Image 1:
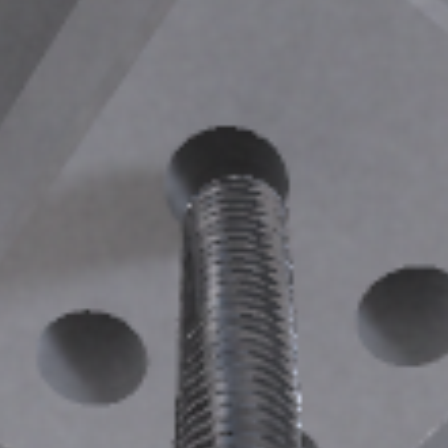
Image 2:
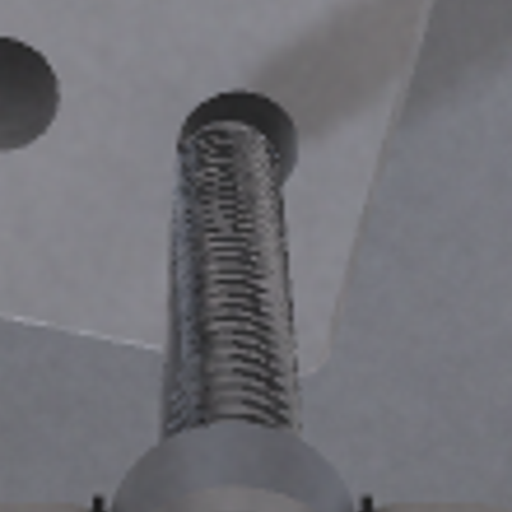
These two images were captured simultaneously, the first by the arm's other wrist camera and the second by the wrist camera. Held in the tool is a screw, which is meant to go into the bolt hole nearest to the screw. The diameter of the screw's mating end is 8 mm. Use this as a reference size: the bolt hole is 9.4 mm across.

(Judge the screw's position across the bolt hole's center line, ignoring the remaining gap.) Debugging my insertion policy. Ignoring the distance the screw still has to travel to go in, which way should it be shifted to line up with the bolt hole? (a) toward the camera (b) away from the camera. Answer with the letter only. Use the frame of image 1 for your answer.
a

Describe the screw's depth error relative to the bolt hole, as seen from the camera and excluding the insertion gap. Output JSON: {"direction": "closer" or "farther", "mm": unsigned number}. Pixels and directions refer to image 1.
{"direction": "farther", "mm": 1}

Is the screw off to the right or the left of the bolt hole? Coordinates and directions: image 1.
It's off to the right.

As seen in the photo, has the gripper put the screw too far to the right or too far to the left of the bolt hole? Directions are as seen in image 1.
It has put it too far to the right.
